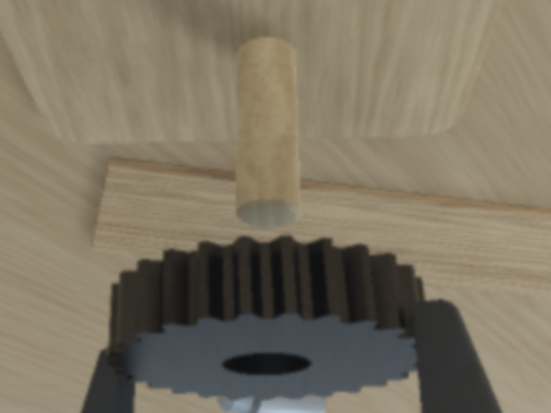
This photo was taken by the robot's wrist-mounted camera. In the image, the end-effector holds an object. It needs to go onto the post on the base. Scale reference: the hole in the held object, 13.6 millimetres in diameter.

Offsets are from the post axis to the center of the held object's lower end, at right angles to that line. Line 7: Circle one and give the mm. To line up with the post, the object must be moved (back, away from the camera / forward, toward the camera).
Back, away from the camera, 1.9 mm

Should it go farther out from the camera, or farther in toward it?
Farther out from the camera, 1.9 mm.

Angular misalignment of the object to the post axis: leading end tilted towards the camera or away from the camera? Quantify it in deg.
0°

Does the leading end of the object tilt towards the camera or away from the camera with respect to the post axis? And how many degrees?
0°

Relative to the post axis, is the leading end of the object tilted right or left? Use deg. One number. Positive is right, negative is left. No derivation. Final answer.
-2

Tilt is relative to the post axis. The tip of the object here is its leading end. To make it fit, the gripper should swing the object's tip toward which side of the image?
Right
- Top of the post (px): (268, 217)
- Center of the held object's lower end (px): (263, 296)
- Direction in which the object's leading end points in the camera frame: [0.02, -0.88, 0.48]
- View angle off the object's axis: 71°
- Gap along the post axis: 14.8 mm
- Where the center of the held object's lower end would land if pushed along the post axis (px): (262, 212)
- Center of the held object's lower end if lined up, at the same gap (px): (269, 300)
